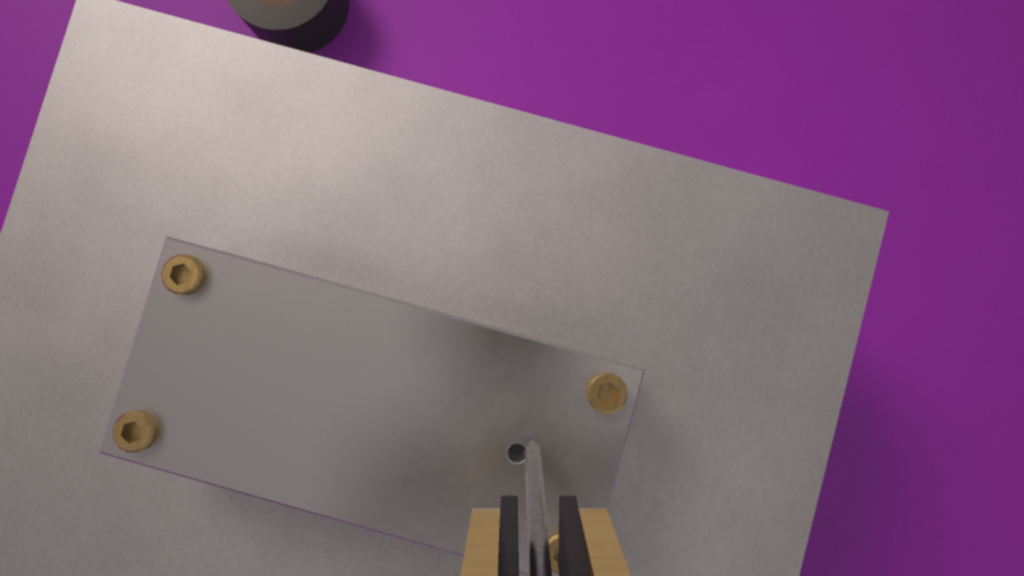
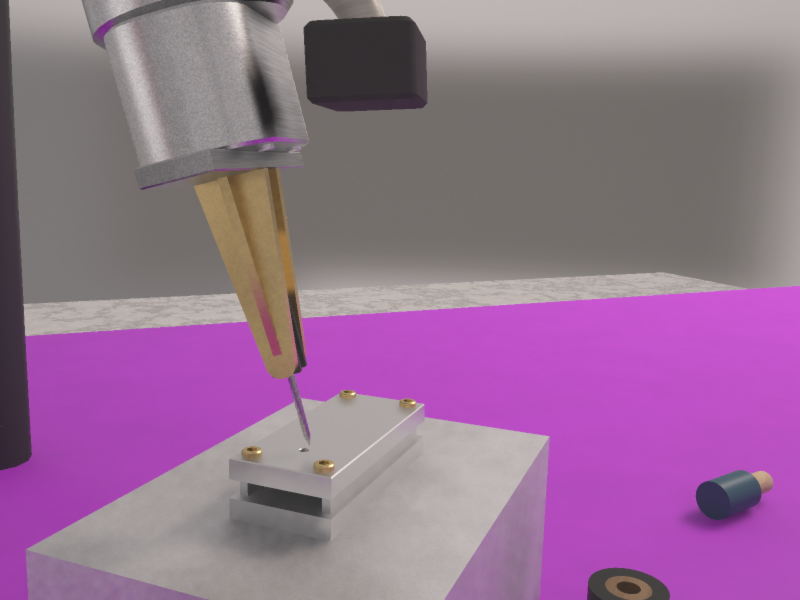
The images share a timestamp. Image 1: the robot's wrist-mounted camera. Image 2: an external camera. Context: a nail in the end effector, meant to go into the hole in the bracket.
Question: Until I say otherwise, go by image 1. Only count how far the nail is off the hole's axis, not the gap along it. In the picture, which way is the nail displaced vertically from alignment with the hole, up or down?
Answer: Up
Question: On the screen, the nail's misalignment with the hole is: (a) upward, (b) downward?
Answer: (a) upward
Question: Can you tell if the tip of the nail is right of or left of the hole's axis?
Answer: right
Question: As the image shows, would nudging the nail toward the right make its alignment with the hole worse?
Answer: Yes
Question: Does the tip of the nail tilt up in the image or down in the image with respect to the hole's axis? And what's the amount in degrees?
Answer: up, 15 degrees
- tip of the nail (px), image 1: (531, 441)
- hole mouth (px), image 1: (516, 453)
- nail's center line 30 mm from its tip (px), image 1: (539, 549)
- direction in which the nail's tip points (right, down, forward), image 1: [0.00, -0.21, 0.98]
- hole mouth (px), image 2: (304, 450)
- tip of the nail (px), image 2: (309, 445)
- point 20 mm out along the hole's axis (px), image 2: (304, 394)
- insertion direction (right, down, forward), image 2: [-0.03, 0.98, 0.17]
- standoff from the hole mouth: 3 mm
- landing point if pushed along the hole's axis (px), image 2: (309, 453)
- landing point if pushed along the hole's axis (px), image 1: (531, 438)
